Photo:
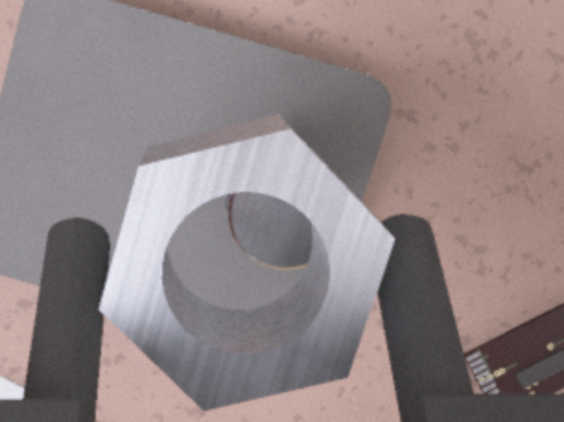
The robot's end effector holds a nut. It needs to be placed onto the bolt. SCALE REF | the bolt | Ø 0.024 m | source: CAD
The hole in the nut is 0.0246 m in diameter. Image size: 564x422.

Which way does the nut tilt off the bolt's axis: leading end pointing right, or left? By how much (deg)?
0°
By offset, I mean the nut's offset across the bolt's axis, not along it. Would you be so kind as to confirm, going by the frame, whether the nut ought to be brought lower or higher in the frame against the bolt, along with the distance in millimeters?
Lower, 1 mm
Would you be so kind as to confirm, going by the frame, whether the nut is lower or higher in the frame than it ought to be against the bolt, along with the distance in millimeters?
Higher, 1 mm
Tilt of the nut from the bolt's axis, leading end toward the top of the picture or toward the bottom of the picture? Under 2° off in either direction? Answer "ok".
ok
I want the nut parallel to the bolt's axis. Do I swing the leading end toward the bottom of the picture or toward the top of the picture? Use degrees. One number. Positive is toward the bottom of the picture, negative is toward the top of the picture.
0
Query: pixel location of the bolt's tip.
[287, 214]
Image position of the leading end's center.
[239, 240]
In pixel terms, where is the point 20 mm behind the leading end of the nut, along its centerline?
[245, 273]
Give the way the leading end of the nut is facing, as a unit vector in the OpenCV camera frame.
[0.00, -0.18, 0.98]
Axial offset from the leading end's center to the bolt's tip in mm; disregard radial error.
Hard to tell when looking along the axis: roughly 21 to 39 mm. A side view would settle it.
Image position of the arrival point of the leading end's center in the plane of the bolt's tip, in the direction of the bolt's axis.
[234, 209]
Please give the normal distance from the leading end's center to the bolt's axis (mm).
10 mm
